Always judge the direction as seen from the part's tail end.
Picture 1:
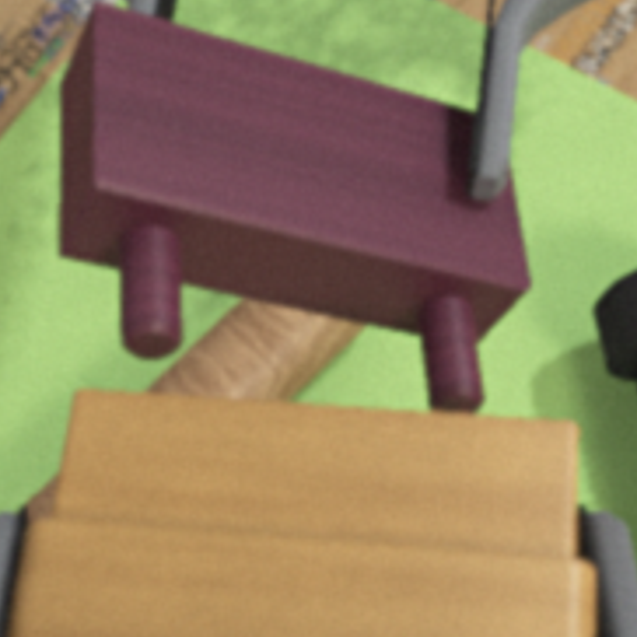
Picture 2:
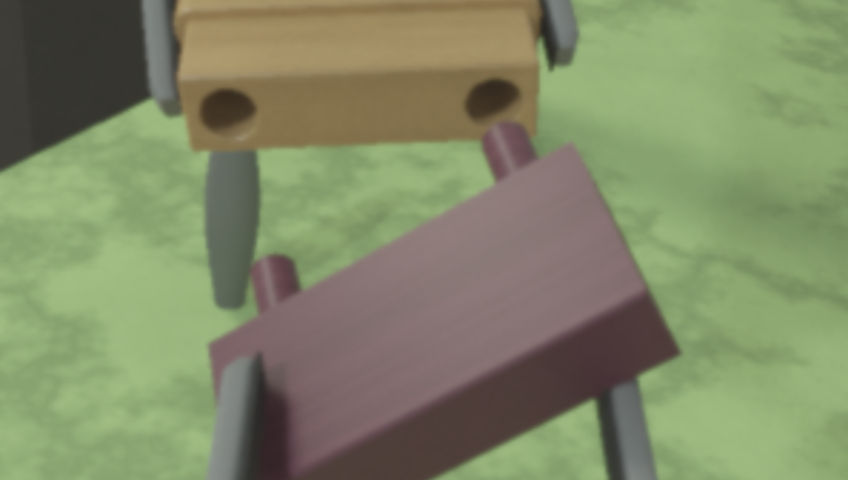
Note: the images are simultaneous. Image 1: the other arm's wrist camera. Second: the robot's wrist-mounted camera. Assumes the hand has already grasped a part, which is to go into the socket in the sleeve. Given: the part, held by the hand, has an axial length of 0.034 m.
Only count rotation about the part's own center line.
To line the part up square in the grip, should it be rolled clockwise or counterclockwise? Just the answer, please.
Clockwise
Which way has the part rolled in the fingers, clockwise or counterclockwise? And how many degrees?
27 degrees counterclockwise
